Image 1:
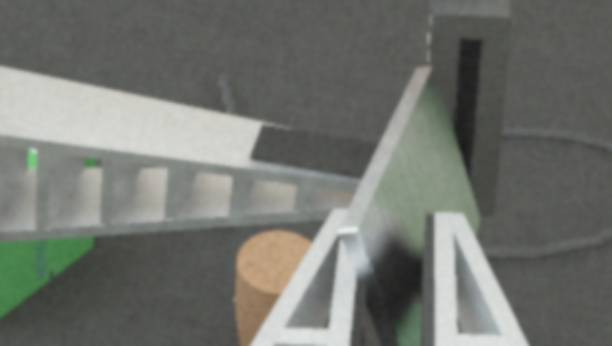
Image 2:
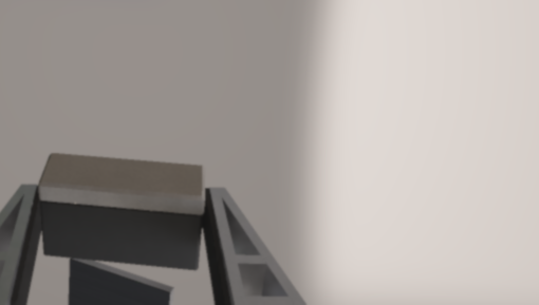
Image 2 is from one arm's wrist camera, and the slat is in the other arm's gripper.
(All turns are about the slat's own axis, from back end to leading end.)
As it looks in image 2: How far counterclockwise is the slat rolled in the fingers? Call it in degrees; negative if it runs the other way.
-19
